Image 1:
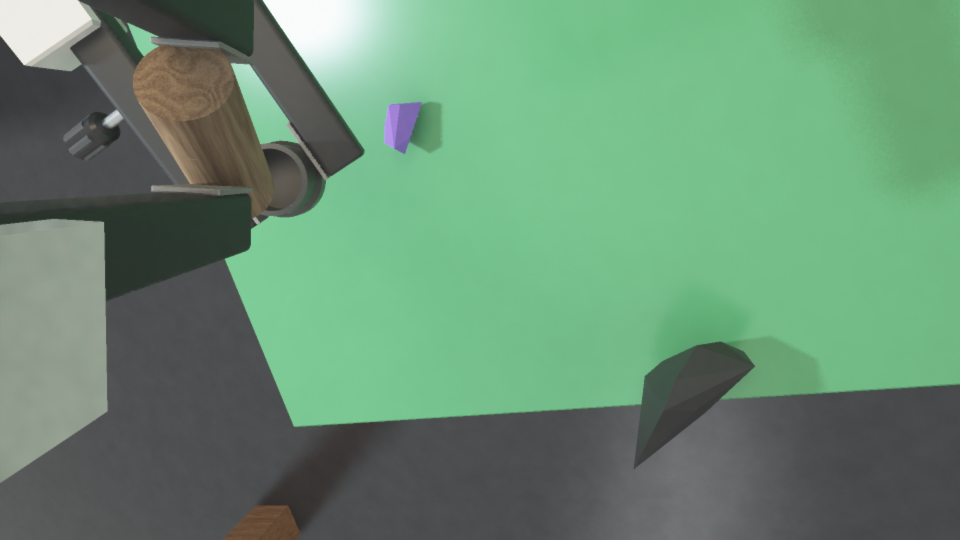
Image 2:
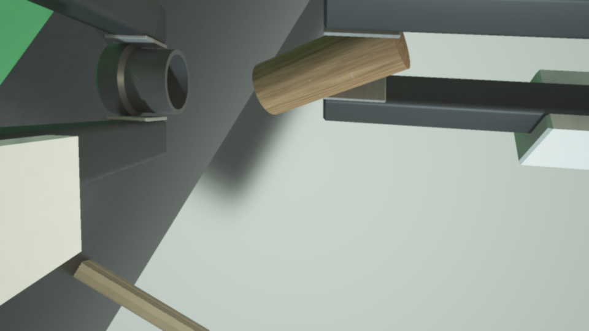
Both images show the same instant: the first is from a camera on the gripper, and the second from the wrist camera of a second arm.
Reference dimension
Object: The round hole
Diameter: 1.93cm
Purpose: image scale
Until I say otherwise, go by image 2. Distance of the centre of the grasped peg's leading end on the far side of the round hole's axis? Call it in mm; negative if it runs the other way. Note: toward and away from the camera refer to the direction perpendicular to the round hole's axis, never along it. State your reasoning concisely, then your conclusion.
Image 2: tip at (268, 89), round hole at (178, 82)
Image 1: tip at (237, 189), round hole at (270, 180)
Let g be the gap along the axis, d the offset away from image 2's camera, and s the offset downward in image 2
s ≈ 1.3 mm
In image 2 it looks 30.5 mm out along the axis: 0.93 g + 0.37 d = 30.5
In image 1 it looks 2.1 mm across the axis (down is positive): 0.84 d + 0.55 s = 2.1
Solving: g = 32.1 mm, d = 1.6 mm
Final answer: 1.6
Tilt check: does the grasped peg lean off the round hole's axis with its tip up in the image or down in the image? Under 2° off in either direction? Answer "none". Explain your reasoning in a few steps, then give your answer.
Tip at (268, 89)
30 mm back along its center line: (345, 59)
If it were straight, that would be at (353, 92)
The difference has a component of 31.7 px up in the image
At about 3.08 px/mm, that's 31.7 / 3.08 = 10.3 mm
Its back end leans asin(10.3 / 30) = 20° that way, so its tip points down in the image
Final answer: down
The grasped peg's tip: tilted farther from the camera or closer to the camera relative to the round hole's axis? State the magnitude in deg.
20° farther
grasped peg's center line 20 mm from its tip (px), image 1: (219, 151)
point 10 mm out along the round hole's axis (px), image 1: (261, 180)
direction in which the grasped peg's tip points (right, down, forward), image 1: [-0.13, 0.34, 0.93]
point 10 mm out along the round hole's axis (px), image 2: (205, 83)
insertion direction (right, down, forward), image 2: [-0.99, -0.05, 0.09]
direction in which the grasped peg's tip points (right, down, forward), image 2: [-0.85, 0.23, 0.47]
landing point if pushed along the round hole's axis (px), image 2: (180, 85)
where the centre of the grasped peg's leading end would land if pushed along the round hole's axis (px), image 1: (270, 186)
